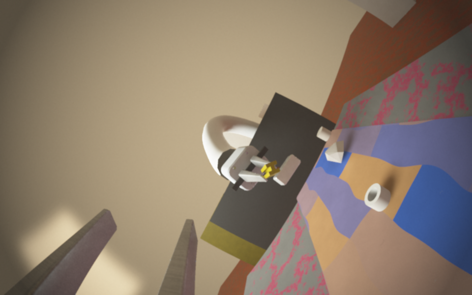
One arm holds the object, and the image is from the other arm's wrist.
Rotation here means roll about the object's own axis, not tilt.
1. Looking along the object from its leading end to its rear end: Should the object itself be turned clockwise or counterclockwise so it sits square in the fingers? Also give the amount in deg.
31 degrees counterclockwise

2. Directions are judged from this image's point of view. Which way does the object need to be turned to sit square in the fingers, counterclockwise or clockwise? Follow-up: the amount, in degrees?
31 degrees counterclockwise

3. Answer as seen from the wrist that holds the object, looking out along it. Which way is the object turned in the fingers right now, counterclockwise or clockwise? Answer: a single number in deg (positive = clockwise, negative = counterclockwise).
-31

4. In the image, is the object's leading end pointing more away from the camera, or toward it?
Toward

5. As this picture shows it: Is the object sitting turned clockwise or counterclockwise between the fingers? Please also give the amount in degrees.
31 degrees clockwise
